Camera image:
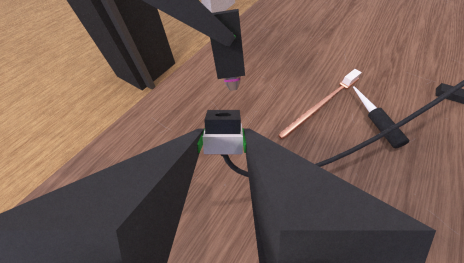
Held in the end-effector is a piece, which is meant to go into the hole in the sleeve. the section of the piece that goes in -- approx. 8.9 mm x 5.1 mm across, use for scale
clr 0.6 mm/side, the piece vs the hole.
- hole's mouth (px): (223, 114)
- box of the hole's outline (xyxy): [215, 112, 231, 116]
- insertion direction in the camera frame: [0.00, 0.91, 0.43]
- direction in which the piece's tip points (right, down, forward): [0.14, 0.80, 0.59]
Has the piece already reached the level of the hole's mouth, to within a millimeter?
no
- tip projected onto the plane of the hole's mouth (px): (233, 120)
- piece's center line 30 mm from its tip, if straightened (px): (233, 28)
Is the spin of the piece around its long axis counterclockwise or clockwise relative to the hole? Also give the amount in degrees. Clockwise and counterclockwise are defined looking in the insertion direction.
Can't tell exactly from this view: somewhere between 27.0° clockwise and 3.0° counterclockwise. A closer look or another angle would help.
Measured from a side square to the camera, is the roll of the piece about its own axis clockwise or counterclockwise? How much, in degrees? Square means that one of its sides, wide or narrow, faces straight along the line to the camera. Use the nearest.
Unclear from this view: probably between 21.0° clockwise and 8.0° counterclockwise. A closer look or another angle would help.
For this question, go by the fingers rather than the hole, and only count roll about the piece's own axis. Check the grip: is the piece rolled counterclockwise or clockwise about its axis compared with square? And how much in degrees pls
Unclear from this view: somewhere between 19.0° clockwise and 11.0° counterclockwise. A closer look or another angle would help.
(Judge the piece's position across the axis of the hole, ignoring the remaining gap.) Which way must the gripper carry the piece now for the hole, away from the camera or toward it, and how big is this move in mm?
Away from the camera, 10.7 mm.
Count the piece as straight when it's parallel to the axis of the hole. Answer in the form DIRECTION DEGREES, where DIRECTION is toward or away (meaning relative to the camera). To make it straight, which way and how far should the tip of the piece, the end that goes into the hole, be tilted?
toward 11.2
